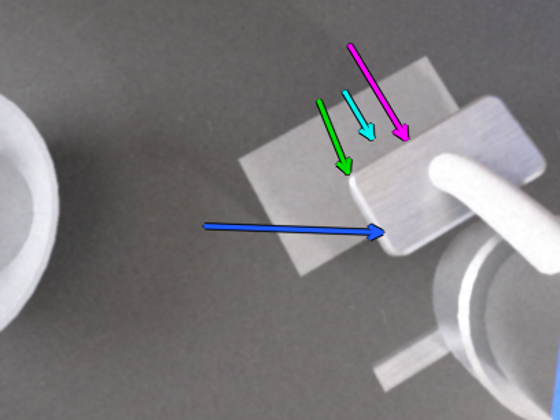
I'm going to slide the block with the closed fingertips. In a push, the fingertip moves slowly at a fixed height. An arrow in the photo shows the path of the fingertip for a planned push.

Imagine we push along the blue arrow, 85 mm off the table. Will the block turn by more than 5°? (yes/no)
yes
